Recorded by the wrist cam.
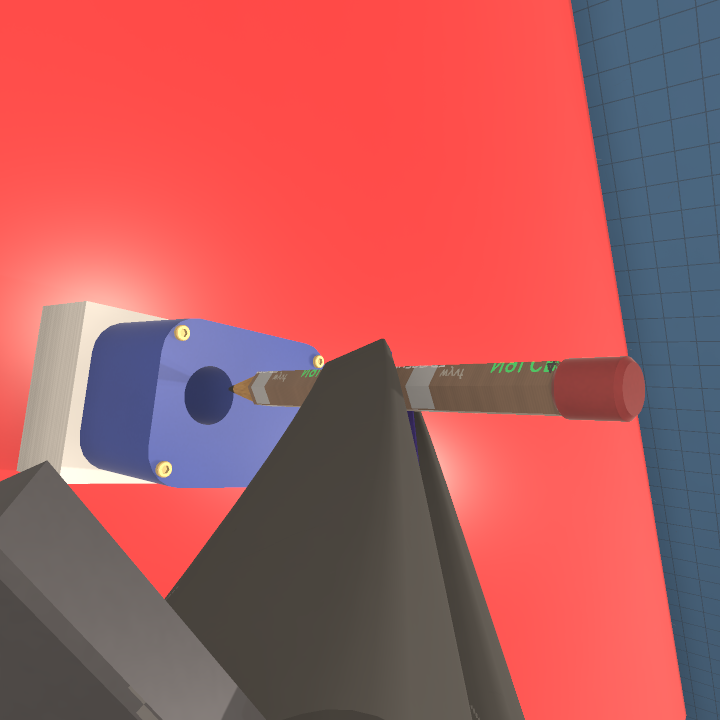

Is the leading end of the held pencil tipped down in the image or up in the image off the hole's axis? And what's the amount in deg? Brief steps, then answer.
Leading end at [229, 389]
50 mm back along its center line: [338, 389]
If it were straight, that would be at [352, 396]
The difference has a component of 6.1 px up in the image
At about 4.0 px/mm, that's 6.1 / 4.0 = 1.5 mm
Its back end leans asin(1.5 / 50) = 2° that way, so its leading end points down in the image
Final answer: 2 deg down
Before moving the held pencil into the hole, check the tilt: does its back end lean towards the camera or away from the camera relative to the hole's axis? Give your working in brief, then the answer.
Leading end at [229, 389]
50 mm back along its center line: [338, 389]
If it were straight, that would be at [352, 396]
The difference has a component of 14.1 px towards the camera
At about 2.66 px/mm, that's 14.1 / 2.66 = 5.3 mm
Its back end leans asin(5.3 / 50) = 6° that way, so its leading end points away from the camera
Final answer: towards
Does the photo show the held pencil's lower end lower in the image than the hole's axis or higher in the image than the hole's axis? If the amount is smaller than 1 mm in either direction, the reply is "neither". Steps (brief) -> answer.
Leading end at [229, 389], hole at [209, 395]
Gap along the axis ≈ 4.2 mm
Pushed straight in, it lands at [221, 388]
Its miss has a component of 7.6 px up in the image
Scale that way ≈ 3.25 px/mm
Offset = 7.6 / 3.25 = 2.3 mm
Final answer: higher
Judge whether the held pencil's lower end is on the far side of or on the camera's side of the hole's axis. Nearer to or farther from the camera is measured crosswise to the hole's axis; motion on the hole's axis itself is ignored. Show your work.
Leading end at [229, 389], hole at [209, 395]
Gap along the axis ≈ 4.2 mm
Pushed straight in, it lands at [221, 388]
Its miss has a component of 11.0 px away from the camera
Scale that way ≈ 2.68 px/mm
Offset = 11.0 / 2.68 = 4.1 mm
Final answer: far side
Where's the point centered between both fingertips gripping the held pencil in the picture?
[372, 382]
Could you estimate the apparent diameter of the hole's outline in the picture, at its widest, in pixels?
59
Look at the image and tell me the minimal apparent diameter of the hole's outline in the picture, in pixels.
49
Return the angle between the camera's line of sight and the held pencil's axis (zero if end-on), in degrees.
32
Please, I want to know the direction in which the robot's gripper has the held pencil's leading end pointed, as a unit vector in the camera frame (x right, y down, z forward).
[-0.69, 0.03, 0.72]
